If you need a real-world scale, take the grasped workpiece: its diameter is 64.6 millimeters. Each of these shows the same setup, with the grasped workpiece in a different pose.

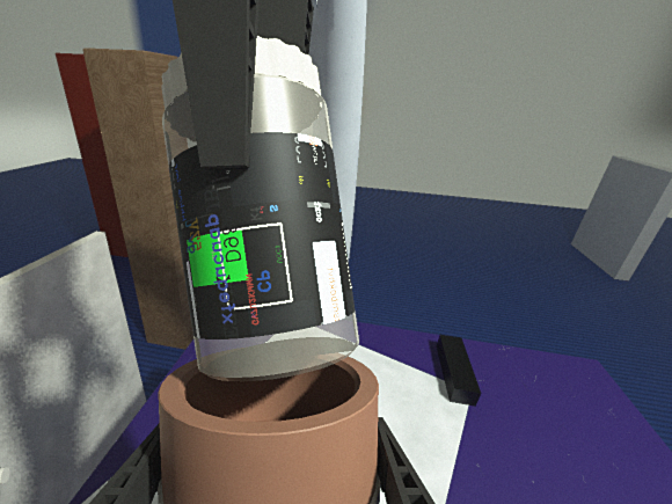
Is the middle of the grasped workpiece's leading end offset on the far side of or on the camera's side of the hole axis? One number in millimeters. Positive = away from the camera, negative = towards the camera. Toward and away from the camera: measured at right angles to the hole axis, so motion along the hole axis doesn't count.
3
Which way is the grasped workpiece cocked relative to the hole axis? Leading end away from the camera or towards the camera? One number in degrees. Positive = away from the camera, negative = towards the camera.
-5

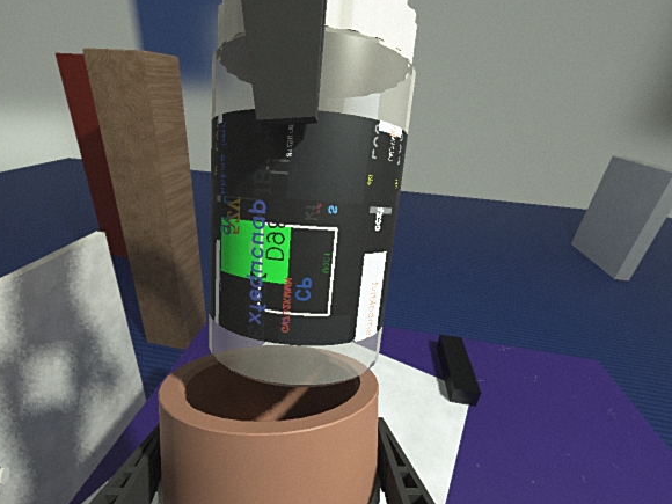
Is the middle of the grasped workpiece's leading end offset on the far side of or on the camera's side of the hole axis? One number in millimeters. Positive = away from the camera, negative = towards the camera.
-3
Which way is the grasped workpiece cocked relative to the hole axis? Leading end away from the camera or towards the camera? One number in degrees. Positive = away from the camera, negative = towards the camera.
8

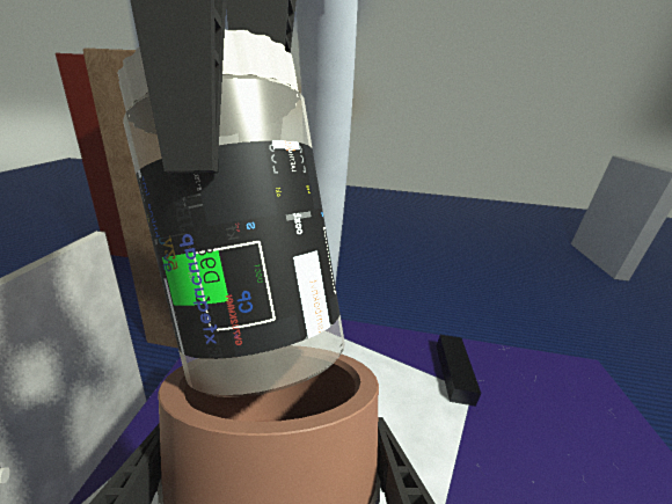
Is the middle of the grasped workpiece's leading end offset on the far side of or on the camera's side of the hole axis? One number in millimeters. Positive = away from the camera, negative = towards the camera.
4
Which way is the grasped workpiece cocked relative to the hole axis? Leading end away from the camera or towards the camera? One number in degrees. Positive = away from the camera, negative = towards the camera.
2

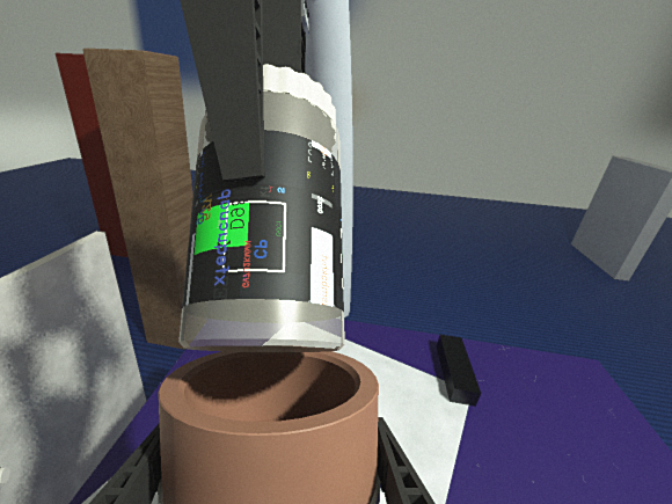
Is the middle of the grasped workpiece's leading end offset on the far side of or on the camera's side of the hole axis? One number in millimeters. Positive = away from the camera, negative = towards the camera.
1
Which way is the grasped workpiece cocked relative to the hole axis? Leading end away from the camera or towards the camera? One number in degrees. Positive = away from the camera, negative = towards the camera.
-20

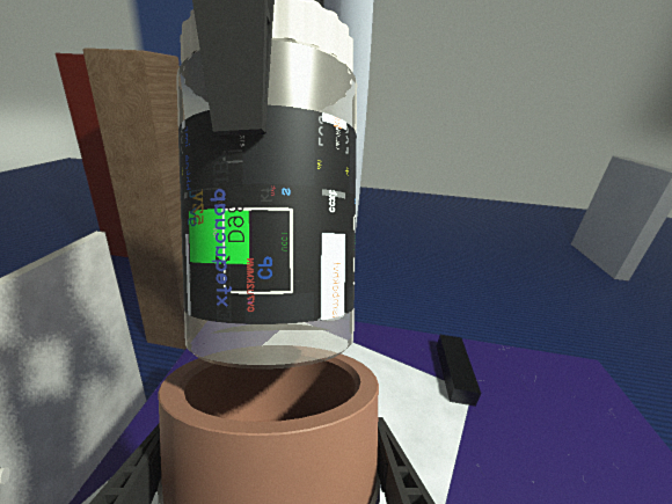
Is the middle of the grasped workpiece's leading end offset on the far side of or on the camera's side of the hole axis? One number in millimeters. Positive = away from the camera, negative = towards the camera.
0
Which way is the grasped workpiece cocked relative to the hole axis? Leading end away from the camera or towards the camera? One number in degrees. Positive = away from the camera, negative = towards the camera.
0

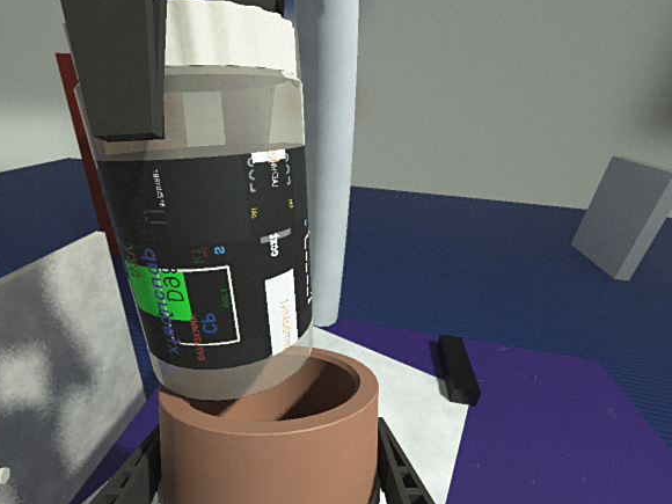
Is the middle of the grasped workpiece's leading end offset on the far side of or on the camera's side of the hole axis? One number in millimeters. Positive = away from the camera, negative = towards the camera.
9
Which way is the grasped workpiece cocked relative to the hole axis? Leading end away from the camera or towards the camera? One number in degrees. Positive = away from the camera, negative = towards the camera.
18

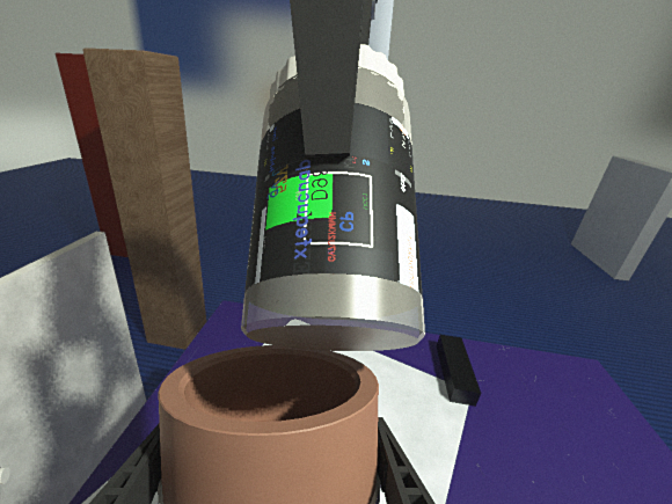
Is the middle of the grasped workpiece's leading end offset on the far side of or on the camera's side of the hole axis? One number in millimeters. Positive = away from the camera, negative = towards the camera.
-12
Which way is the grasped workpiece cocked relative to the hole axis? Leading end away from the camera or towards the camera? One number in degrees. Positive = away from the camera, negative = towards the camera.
-24

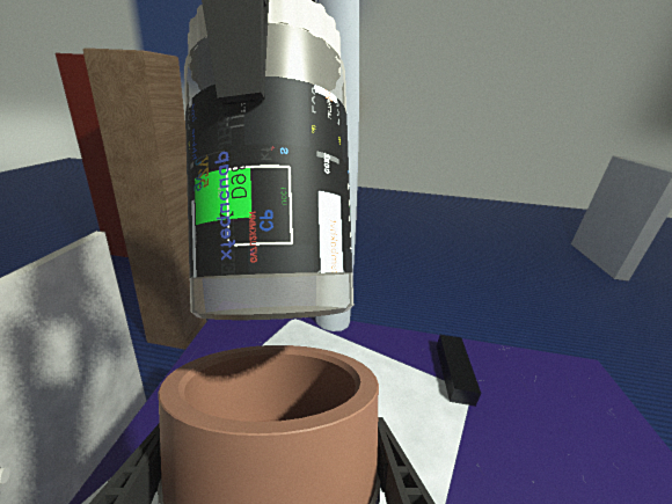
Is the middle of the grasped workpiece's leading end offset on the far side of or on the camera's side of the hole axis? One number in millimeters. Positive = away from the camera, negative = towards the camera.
5
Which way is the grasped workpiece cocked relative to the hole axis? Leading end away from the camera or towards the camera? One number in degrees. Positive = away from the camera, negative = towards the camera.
-7
